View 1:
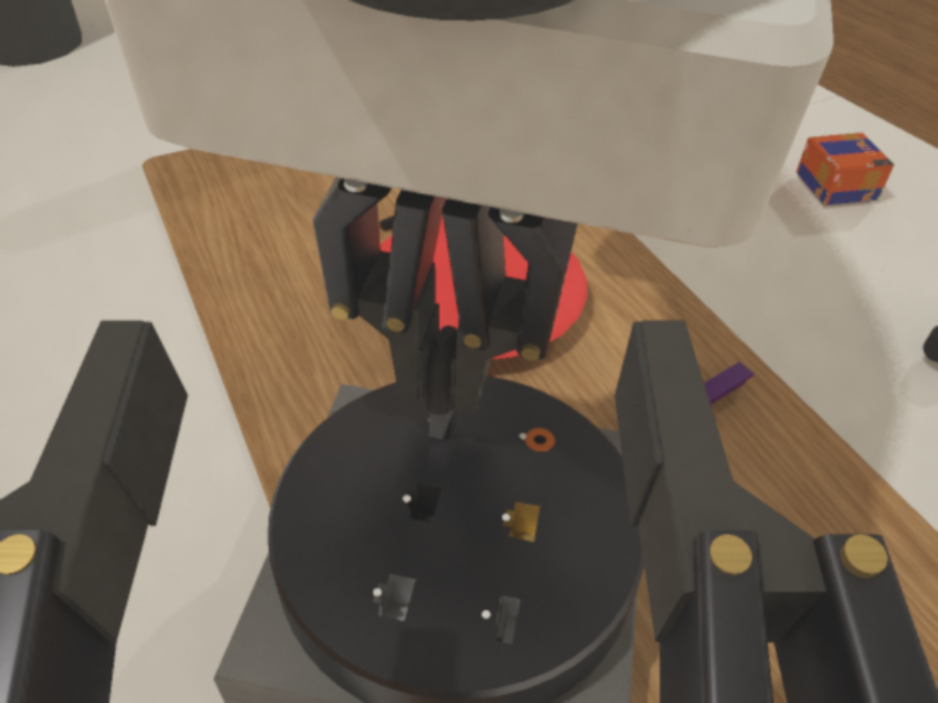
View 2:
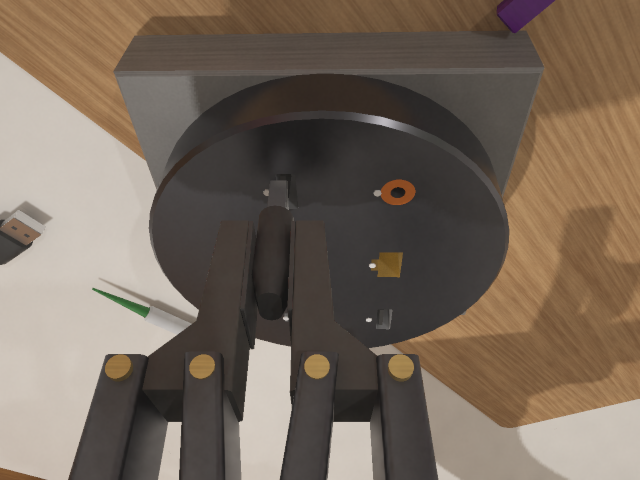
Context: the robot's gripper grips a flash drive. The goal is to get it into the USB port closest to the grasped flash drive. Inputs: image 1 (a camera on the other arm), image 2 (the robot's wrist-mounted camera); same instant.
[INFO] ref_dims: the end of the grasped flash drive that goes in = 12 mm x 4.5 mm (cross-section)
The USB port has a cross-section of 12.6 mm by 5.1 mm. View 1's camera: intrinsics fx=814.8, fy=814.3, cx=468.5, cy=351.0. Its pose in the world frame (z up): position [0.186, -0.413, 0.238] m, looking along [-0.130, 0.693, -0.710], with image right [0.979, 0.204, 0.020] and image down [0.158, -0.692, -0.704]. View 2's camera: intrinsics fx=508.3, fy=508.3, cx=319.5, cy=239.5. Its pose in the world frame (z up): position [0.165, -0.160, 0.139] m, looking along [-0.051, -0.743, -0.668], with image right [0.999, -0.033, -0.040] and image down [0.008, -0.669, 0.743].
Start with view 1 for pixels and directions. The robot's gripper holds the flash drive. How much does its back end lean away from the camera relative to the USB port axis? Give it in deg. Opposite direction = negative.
+3
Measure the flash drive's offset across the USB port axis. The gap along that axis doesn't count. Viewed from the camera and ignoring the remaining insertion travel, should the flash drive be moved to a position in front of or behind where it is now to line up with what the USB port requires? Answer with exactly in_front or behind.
behind
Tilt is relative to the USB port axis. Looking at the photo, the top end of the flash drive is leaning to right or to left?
right
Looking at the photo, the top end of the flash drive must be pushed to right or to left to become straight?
left
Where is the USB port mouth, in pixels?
(447,423)
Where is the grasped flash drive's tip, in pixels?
(440,424)
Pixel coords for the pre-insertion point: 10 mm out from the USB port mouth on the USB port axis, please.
(447,402)
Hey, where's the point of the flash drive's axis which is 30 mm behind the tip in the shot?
(445,354)
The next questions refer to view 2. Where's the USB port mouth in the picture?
(287,192)
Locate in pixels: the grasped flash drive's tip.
(279,197)
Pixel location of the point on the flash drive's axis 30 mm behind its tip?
(272,282)
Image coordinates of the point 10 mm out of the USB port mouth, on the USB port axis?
(284,219)
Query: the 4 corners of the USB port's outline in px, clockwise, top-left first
(275,174), (295,174), (298,209), (279,209)
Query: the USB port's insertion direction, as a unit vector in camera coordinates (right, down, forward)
[0.04, -0.74, 0.67]
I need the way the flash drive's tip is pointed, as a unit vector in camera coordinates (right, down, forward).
[0.00, -0.70, 0.72]
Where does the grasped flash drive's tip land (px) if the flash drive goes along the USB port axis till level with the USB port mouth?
(280,196)
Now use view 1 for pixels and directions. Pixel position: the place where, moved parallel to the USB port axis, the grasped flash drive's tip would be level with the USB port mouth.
(440,426)
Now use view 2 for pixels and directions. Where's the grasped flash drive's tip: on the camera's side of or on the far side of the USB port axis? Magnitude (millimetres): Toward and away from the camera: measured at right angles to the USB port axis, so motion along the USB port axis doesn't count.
Far side, 1.8 mm
